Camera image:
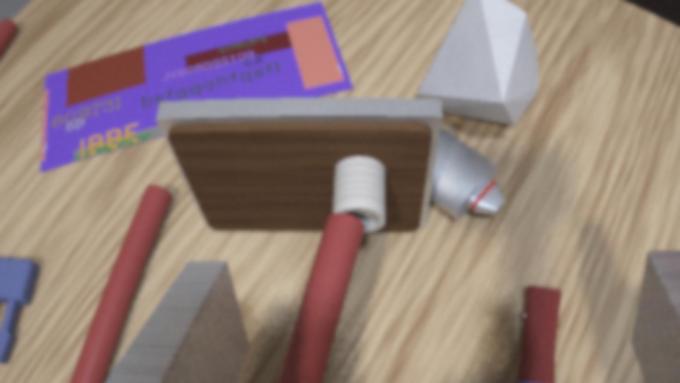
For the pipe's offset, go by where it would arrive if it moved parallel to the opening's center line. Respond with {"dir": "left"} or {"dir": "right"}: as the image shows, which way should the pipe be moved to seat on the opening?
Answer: {"dir": "right"}
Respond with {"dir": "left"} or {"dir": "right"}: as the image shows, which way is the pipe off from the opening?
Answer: {"dir": "left"}
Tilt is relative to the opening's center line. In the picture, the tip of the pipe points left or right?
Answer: right
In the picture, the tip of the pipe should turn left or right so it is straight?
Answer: left
